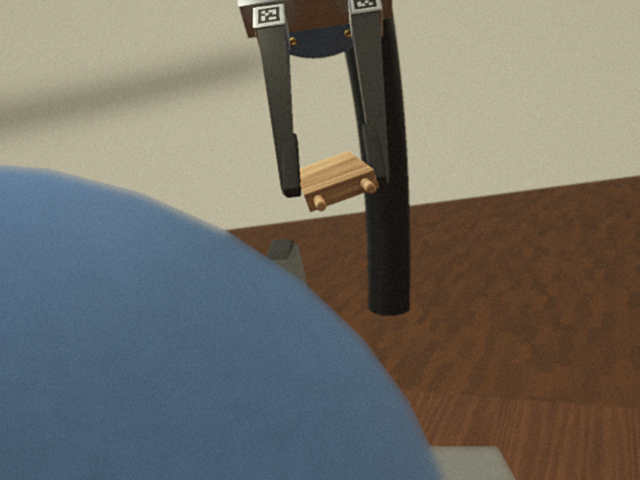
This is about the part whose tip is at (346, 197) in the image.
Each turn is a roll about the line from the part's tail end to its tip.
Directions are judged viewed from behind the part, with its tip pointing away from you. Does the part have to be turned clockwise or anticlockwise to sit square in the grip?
Anticlockwise
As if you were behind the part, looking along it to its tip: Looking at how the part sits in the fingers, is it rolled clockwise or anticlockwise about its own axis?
Clockwise
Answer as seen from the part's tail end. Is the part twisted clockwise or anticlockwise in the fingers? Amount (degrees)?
11° clockwise
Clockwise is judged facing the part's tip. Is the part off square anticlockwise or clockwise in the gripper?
Anticlockwise
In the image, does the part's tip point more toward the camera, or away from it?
Toward
